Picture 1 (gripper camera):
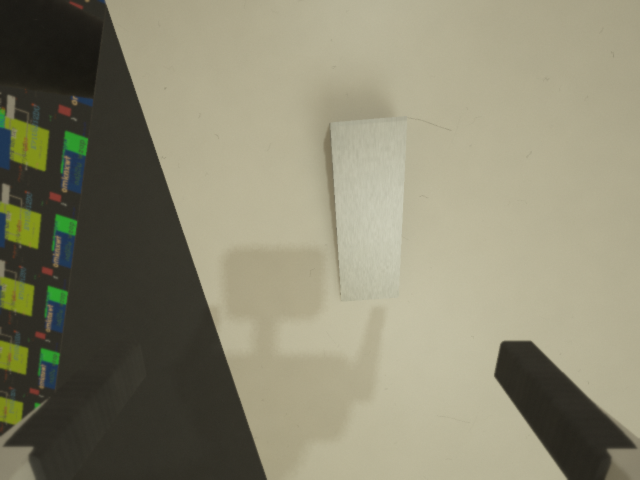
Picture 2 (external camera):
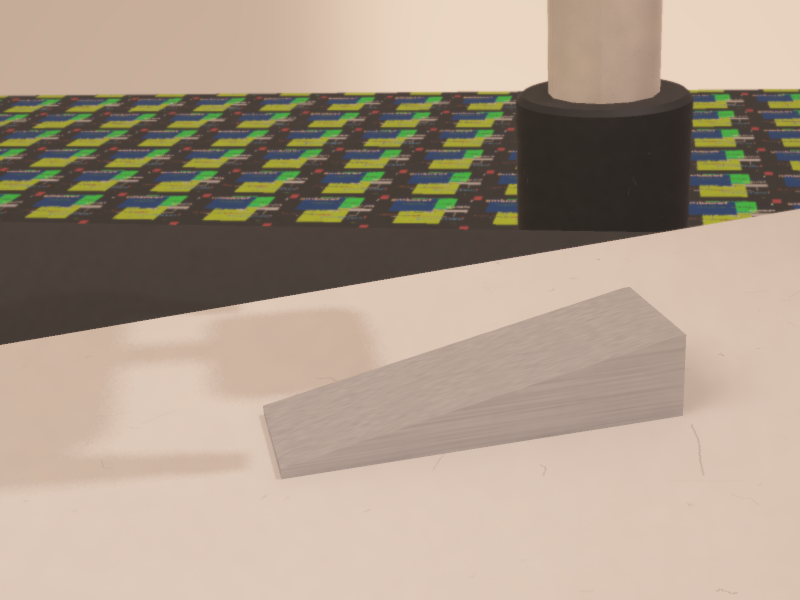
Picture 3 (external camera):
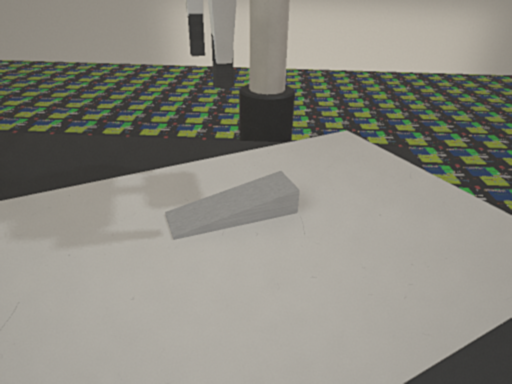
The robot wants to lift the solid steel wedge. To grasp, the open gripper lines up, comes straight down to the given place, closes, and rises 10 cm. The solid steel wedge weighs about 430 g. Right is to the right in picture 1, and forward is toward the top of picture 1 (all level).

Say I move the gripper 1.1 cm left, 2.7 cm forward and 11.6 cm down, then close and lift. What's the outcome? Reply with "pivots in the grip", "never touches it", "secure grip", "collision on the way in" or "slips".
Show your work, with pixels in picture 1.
Open fingertips: (218, 188) and (382, 188)
Their height above the table: 0.2 cm
Way in: a finger hits the solid steel wedge at (391, 182).
Answer: collision on the way in

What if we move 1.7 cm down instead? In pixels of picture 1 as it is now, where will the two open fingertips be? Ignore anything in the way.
(172, 322) and (468, 323)

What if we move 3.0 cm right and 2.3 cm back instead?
(261, 423) and (587, 424)

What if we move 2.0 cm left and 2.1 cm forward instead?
(50, 288) and (430, 289)

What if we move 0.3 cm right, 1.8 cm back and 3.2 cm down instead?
(201, 342) and (452, 343)
